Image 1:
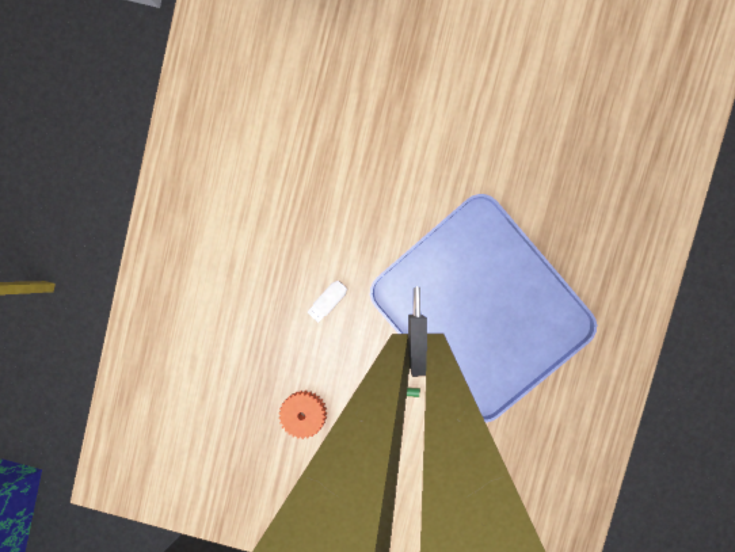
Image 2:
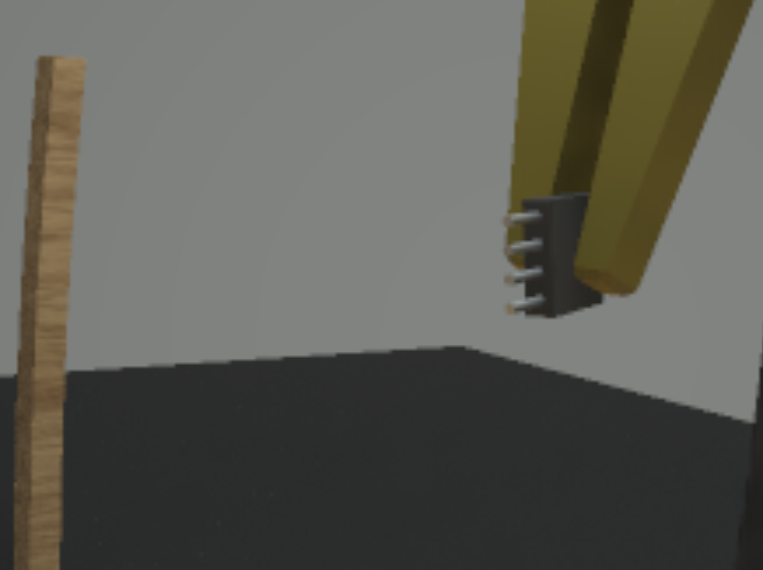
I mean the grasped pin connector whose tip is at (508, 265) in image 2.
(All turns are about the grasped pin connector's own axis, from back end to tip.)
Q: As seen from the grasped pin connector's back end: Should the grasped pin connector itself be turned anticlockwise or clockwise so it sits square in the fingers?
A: anticlockwise
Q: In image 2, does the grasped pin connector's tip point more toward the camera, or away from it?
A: toward
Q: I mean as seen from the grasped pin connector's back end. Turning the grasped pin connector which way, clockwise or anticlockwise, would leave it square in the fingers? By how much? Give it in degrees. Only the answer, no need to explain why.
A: 6.9 deg anticlockwise
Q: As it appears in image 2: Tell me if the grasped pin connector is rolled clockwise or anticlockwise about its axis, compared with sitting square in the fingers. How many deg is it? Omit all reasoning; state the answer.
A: 6.9 deg anticlockwise
